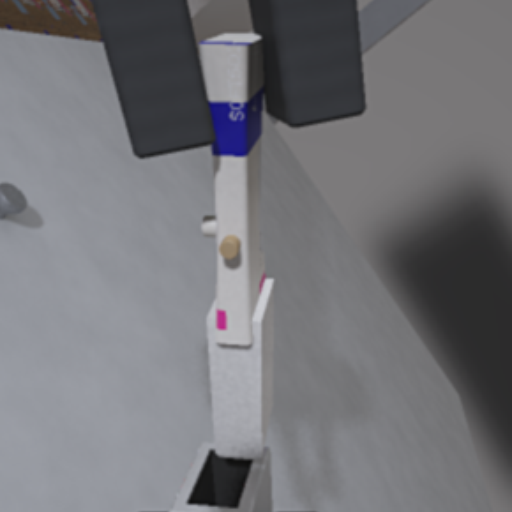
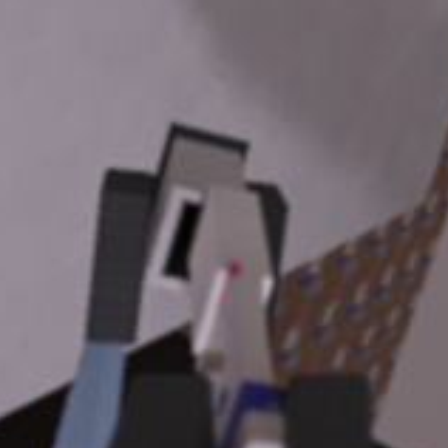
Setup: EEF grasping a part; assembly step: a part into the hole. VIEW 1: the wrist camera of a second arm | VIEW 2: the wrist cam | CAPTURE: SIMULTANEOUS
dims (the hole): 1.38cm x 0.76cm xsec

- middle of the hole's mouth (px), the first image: (222, 476)
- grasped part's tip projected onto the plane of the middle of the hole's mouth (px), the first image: (247, 453)
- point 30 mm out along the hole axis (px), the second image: (196, 338)
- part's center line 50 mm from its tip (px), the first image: (237, 117)
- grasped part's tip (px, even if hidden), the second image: (222, 221)
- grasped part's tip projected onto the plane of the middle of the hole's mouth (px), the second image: (222, 211)

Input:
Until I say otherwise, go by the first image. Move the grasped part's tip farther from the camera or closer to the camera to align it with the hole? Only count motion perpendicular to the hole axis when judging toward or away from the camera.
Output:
closer
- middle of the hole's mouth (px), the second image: (195, 243)

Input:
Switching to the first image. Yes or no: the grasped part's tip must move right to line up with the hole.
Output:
no

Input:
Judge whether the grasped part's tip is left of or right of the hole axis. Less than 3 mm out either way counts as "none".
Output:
right
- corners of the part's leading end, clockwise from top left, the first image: (233, 410), (269, 413), (260, 460), (219, 456)

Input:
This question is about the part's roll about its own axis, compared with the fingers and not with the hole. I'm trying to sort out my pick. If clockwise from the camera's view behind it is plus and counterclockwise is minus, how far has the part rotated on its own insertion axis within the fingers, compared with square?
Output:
17.3°

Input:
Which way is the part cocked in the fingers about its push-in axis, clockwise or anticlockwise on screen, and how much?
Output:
clockwise, 17.3°

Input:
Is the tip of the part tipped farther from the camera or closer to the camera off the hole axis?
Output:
farther
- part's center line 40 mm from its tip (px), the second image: (240, 387)
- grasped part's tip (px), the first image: (245, 433)
